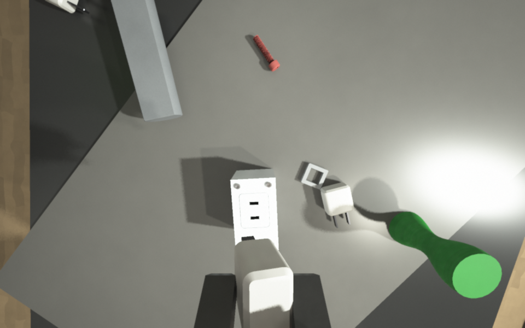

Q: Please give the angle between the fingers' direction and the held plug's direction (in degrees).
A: 30°
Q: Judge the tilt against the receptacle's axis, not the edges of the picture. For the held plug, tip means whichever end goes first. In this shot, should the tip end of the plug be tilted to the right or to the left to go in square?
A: It should be tilted to the right.
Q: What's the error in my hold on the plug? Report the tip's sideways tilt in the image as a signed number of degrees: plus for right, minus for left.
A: -13°
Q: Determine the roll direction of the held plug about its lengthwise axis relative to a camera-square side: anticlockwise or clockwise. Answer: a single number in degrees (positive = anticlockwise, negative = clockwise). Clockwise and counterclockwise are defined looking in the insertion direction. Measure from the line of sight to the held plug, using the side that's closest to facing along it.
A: -18
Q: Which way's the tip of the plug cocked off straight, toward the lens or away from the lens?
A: Away
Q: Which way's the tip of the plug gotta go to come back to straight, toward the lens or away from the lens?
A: Toward
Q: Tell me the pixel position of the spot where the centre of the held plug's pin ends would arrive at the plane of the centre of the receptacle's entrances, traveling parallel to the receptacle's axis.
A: (253, 201)
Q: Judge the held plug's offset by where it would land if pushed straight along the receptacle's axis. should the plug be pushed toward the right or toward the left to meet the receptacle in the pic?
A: toward the right
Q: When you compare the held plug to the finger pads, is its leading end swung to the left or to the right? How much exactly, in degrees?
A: Left, 14°
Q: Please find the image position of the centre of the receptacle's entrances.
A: (254, 210)
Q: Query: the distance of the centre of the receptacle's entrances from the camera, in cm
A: 19.2 cm
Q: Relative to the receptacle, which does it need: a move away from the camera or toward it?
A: away
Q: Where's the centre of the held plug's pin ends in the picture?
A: (247, 249)
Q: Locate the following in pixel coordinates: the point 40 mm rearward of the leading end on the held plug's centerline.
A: (268, 307)
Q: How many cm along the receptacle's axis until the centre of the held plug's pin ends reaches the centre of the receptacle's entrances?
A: 7.53 cm
